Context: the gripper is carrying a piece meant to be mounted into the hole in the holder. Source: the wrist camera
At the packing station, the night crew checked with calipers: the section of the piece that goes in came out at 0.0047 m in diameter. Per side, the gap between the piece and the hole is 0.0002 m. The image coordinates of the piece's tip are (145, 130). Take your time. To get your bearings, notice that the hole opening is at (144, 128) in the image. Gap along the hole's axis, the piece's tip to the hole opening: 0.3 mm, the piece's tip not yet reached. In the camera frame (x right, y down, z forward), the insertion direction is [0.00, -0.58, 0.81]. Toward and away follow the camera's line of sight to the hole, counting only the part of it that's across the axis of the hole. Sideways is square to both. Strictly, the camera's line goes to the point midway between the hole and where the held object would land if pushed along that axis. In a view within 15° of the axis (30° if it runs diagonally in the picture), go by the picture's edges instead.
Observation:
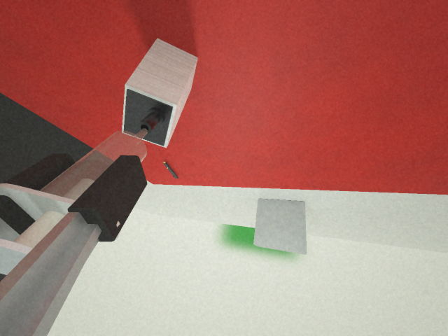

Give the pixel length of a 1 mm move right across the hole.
1.7
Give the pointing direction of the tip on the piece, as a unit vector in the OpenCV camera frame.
[0.06, -0.61, 0.79]
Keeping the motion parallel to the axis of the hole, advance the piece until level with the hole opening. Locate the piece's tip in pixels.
(145, 130)
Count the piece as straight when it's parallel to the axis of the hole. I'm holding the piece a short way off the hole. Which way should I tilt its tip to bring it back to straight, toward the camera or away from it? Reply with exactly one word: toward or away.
away
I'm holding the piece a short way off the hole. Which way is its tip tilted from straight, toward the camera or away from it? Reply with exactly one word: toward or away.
toward
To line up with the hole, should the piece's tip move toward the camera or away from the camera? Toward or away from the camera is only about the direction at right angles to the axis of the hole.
toward
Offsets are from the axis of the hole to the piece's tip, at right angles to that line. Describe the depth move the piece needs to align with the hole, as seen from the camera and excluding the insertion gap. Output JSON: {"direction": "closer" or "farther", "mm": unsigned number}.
{"direction": "closer", "mm": 1.3}
